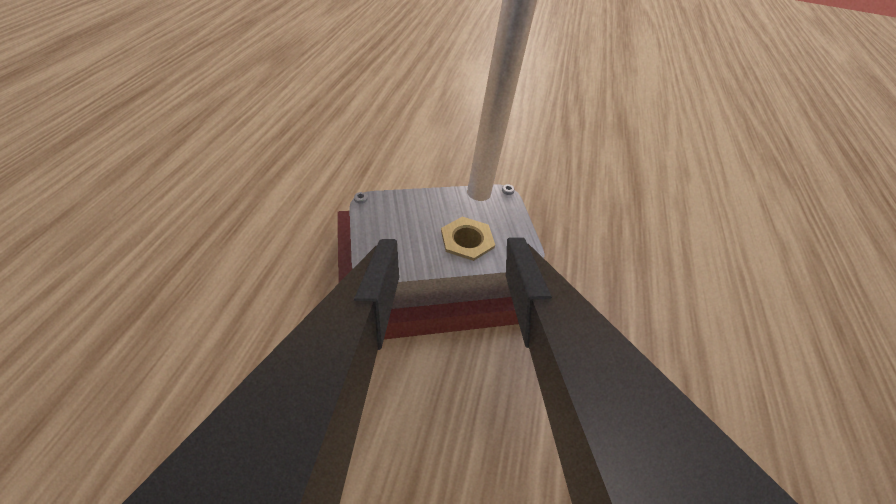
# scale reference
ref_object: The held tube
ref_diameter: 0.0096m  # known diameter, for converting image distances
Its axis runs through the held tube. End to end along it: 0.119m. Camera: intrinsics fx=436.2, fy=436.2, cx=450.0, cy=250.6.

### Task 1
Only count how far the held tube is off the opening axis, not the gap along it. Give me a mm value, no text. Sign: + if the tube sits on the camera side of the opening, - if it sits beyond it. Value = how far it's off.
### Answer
1
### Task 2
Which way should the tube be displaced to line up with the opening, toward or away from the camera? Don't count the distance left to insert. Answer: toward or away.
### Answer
away
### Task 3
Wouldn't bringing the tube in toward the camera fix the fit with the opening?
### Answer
No
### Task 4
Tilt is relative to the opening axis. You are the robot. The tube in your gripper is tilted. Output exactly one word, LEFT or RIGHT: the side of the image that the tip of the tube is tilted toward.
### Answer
LEFT
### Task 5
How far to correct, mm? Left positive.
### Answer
1 mm
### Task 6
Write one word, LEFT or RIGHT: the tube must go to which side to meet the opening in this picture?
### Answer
LEFT
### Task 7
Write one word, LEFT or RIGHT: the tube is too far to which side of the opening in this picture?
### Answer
RIGHT
